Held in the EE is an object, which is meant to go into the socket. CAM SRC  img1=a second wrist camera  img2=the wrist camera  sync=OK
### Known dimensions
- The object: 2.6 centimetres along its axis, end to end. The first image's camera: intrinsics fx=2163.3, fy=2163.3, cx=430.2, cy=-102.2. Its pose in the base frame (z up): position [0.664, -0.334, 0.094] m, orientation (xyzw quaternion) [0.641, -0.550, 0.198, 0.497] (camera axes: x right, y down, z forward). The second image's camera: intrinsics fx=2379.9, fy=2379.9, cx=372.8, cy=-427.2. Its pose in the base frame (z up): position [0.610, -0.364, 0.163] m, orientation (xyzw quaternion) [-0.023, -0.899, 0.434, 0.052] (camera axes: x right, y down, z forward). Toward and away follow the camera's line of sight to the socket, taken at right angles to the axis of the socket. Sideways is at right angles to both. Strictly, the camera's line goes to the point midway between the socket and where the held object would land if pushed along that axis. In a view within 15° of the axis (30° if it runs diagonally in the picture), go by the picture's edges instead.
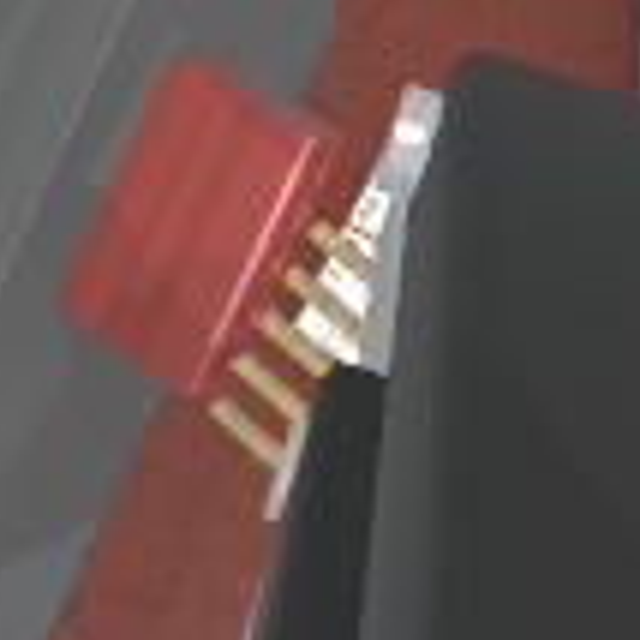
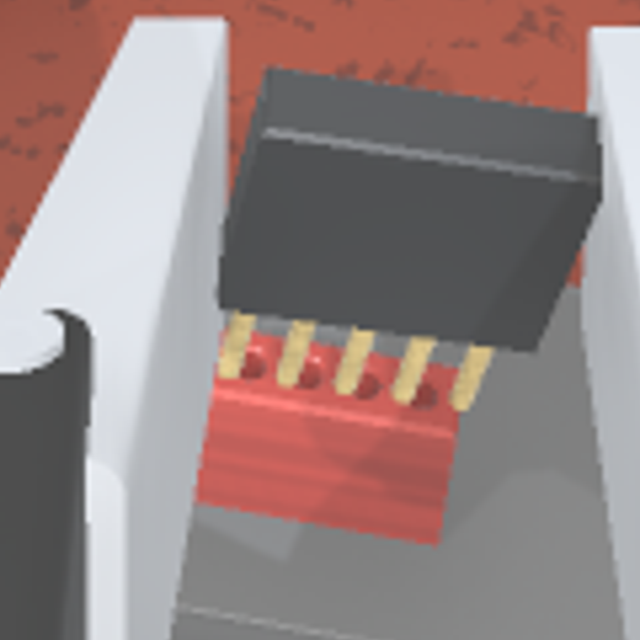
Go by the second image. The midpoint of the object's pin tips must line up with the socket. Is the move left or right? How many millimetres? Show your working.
Tip at [345, 384], socket at [307, 372]
Gap along the axis ≈ 2.0 mm
Pushed straight in, it lands at [342, 404]
Its miss has a component of 38.4 px right
Scale that way ≈ 16.61 px/mm
Offset = 38.4 / 16.61 = 2.3 mm
Final answer: 2.3 mm left
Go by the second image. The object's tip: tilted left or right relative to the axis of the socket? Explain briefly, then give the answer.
Tip at [345, 384]
20 mm back along its center line: [414, 186]
If it were straight, that would be at [369, 173]
The difference has a component of 46.1 px right
At about 18.48 px/mm, that's 46.1 / 18.48 = 2.5 mm
Its back end leans asin(2.5 / 20) = 7° that way, so its tip points left
Final answer: left
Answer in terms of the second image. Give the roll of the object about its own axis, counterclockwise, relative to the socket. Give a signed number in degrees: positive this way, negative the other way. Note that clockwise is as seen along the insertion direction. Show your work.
Across its tip, its midline runs from [217, 367] to [471, 401]
Matched to the socket, that would run from [220, 353] to [470, 415]
So it's rolled about 7° counterclockwise
Final answer: 7
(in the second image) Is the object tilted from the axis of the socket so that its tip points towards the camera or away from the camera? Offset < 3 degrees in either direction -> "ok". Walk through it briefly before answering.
If it were straight, the object would be seen about 33° from end-on
It's seen about 33° from end-on
Its back end leans 33 - 33 = 0°
Final answer: ok
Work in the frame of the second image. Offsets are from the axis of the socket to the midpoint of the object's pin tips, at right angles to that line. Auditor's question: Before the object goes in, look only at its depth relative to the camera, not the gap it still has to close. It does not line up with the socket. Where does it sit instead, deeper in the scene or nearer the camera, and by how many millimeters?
Nearer the camera, 1.8 mm
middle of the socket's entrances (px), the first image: [270, 267]
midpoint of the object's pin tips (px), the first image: [266, 317]
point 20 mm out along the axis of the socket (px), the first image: [523, 429]
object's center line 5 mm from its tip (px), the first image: [322, 366]
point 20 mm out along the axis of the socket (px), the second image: [327, 165]
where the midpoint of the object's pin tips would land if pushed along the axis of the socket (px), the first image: [241, 301]
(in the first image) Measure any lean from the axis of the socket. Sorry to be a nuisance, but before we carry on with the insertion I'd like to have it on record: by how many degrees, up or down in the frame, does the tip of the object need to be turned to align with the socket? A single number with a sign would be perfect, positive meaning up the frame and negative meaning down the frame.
-7°
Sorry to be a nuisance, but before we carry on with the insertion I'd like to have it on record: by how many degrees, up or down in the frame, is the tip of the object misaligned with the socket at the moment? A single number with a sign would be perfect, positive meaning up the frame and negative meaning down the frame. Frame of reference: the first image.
+7°
